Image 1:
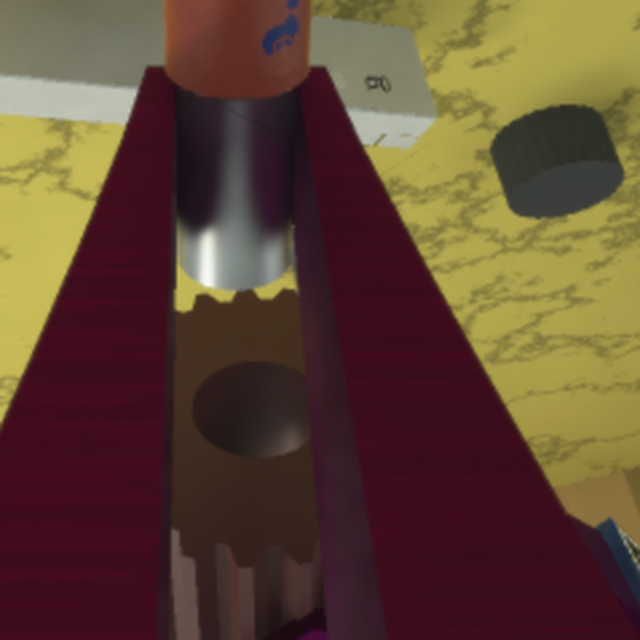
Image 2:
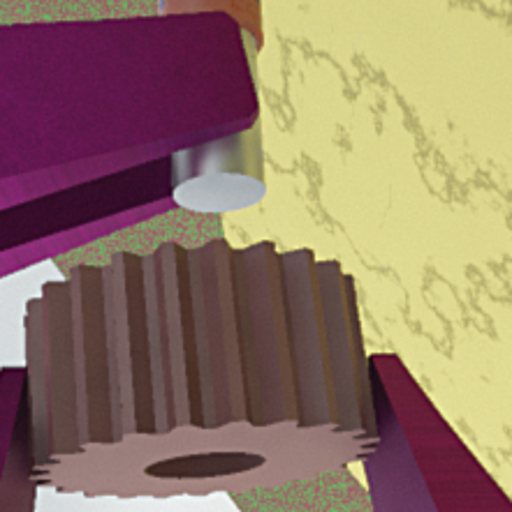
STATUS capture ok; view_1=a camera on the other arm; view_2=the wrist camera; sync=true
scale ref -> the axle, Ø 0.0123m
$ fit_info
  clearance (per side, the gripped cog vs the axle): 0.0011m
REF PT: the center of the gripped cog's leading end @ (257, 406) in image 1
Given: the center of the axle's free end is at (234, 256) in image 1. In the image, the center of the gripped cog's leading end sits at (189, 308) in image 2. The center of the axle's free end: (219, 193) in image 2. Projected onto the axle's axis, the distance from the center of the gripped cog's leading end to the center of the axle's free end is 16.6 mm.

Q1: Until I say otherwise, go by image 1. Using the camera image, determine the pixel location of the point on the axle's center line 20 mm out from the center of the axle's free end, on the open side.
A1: (232, 403)
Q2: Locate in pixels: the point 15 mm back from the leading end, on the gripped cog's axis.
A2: (260, 504)
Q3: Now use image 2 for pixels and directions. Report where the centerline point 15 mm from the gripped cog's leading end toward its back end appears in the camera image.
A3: (200, 424)
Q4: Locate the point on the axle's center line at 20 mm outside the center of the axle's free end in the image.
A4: (227, 338)
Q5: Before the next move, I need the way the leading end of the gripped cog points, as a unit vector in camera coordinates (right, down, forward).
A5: [-0.08, -0.94, 0.34]
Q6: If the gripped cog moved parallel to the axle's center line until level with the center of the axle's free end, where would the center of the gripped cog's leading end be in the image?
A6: (184, 187)
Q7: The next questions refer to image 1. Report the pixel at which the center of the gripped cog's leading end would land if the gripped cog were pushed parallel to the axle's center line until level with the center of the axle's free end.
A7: (260, 280)
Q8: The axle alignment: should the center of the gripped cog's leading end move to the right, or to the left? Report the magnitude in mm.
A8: 3 mm left
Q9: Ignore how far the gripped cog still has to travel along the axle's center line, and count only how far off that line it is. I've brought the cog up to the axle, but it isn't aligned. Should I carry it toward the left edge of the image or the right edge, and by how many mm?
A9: The left edge, 3 mm
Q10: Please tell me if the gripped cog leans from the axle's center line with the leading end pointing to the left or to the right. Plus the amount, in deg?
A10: 2 degrees left
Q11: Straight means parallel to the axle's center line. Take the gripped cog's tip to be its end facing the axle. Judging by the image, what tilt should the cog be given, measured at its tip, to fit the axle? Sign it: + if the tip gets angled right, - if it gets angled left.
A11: 2°
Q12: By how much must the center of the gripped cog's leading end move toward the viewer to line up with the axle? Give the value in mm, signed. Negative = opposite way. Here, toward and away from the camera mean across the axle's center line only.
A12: -4
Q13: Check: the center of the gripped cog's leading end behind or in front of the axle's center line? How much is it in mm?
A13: 4 mm in front
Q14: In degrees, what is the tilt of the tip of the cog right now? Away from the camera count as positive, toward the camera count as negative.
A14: -3°
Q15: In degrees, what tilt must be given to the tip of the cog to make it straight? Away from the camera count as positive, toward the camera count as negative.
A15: +3°
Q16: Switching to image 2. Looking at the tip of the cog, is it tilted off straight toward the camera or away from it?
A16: Away
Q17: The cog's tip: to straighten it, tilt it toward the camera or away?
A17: Toward, by 3°.
